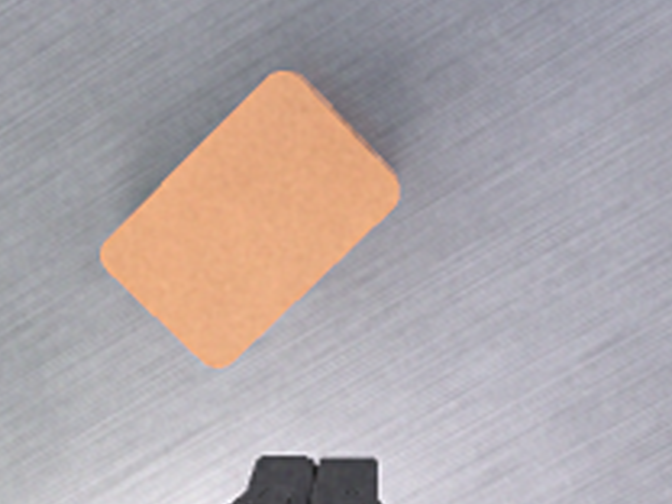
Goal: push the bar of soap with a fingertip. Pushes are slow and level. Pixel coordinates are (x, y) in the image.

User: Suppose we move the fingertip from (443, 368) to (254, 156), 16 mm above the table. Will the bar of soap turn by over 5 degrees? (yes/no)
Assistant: yes
